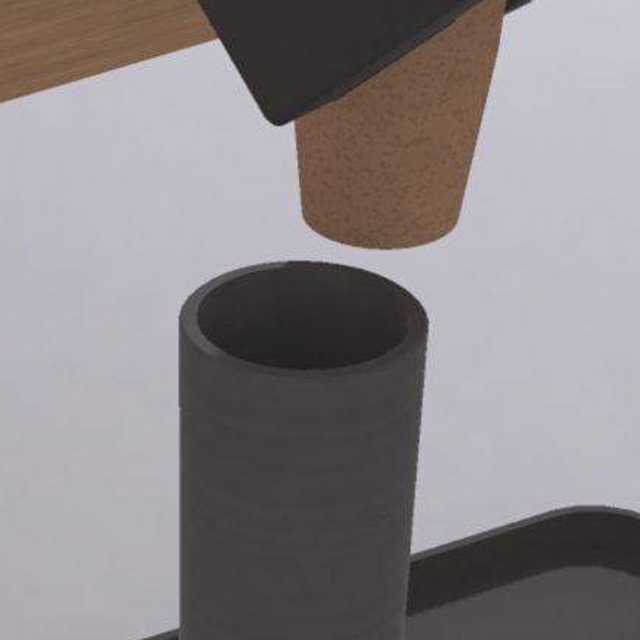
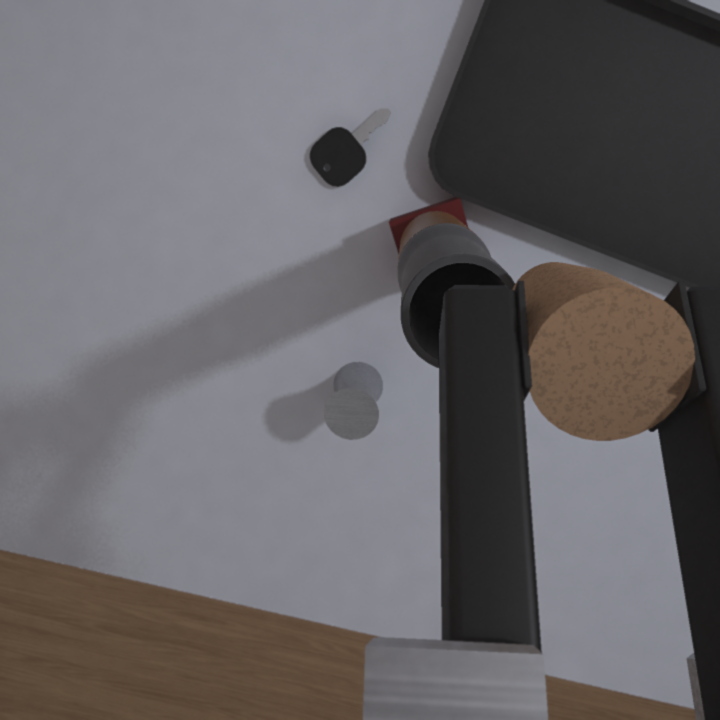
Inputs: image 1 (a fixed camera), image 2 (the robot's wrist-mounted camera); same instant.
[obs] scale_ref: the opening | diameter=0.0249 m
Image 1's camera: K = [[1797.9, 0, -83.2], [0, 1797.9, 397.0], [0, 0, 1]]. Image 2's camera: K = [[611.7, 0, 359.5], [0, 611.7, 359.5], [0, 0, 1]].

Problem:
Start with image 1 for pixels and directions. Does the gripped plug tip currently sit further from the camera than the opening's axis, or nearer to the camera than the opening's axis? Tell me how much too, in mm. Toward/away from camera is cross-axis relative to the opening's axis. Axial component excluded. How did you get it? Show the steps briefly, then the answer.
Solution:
Image 1: leading end at x=379, y=212, opening at x=302, y=315
Image 2: leading end at x=551, y=303, opening at x=461, y=314
Let g be the gap along the axis, d the offset away from image 1's camera, and s the offset to the right in image 1
s ≈ 8.5 mm
In image 1 it looks 13.1 mm out along the axis: 0.87 g + 0.49 d - 0.01 s = 13.1
In image 2 it looks 19.8 mm across the axis (right is positive): 0.97 d + 0.23 s = 19.8
Solving: g = 4.8 mm, d = 18.4 mm
Answer: further, 18.4 mm
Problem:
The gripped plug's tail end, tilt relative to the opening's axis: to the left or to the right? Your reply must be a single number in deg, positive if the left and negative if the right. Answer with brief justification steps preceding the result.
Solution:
Leading end at x=379, y=212
10 mm back along its center line: x=384, y=139
If it were straight, that would be at x=384, y=138
The difference has a component of 0.8 px to the right
At about 8.5 px/mm, that's 0.8 / 8.5 = 0.1 mm
Its tail end leans asin(0.1 / 10) = 1° that way, so its leading end points to the left
Answer: -1
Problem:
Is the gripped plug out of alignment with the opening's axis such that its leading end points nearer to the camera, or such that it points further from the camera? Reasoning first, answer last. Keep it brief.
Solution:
If it were straight, the gripped plug would be seen about 64° from end-on
It's seen about 62° from end-on
Its tail end leans 64 - 62 = 2° nearer to the camera, so its leading end points further from the camera
Answer: further
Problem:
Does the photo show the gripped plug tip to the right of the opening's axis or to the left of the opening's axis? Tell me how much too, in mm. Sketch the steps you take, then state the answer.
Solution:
Leading end at x=379, y=212, opening at x=302, y=315
Gap along the axis ≈ 4.8 mm
Pushed straight in, it lands at x=377, y=247
Its miss has a component of 71.5 px to the right
Scale that way ≈ 8.4 px/mm
Offset = 71.5 / 8.4 = 8.5 mm
Answer: right, 8.5 mm
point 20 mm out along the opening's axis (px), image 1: x=308, y=161
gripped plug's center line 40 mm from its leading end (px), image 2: x=599, y=357
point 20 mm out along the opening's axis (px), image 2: x=468, y=335
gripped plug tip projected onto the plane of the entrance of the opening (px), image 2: x=546, y=299
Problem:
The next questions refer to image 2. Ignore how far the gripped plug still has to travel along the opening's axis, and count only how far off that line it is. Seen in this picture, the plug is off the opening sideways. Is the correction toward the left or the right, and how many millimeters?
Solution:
Toward the left, 19.8 mm
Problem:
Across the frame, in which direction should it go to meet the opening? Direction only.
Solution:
left
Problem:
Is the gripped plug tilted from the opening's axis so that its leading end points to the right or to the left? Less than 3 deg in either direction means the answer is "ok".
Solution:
ok
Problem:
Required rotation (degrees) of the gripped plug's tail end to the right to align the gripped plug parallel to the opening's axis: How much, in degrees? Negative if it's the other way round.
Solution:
1
